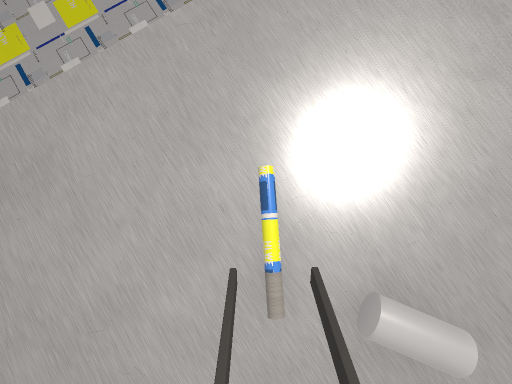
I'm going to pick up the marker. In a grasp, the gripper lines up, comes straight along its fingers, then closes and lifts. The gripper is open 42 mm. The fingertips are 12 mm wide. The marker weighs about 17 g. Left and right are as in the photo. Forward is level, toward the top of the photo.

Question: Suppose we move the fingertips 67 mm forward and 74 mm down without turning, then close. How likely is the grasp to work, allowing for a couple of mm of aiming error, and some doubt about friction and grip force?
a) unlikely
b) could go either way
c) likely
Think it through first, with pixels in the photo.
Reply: Open fingertips: (243, 184) and (291, 183)
Their height above the table: 33 mm
Way in: clear.
Between the pads: nothing. They close 16 mm short of it.
Answer: a
